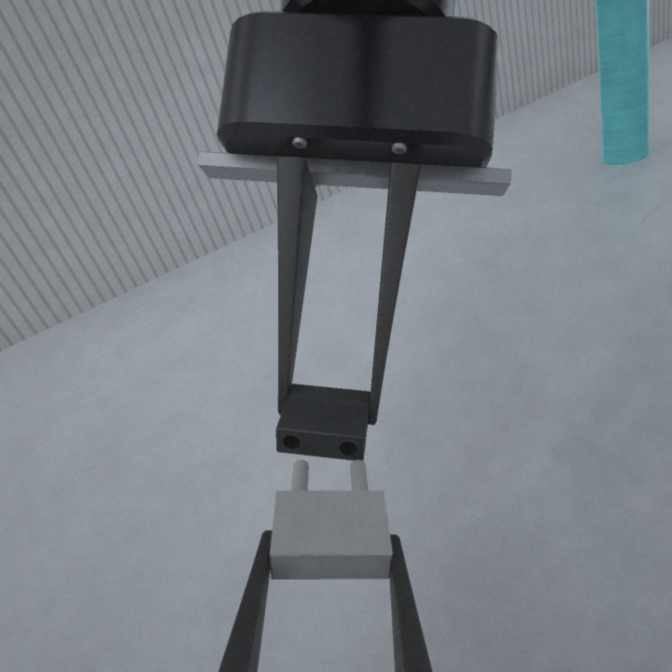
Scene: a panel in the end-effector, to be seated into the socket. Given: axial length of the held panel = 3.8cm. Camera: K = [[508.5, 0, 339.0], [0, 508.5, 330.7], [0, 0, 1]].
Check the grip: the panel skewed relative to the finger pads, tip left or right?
Left
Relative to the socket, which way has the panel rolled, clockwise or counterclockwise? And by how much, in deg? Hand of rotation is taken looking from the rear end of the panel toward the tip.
0 deg
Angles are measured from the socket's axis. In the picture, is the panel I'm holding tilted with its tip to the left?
Yes
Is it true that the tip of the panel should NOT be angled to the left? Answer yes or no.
yes
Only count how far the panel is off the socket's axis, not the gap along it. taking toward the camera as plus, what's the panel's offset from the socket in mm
-5.2 mm
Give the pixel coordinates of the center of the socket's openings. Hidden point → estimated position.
(319, 445)
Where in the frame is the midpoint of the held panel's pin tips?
(329, 464)
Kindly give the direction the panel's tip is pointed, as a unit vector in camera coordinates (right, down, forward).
[-0.03, -0.48, 0.88]
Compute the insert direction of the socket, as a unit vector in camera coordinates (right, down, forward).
[0.12, -0.48, 0.87]
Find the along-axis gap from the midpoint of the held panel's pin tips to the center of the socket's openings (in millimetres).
1.9 mm
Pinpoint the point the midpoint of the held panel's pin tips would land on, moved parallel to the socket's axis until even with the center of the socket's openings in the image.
(330, 460)
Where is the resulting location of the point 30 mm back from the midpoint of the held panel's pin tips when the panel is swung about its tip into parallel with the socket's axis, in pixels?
(313, 541)
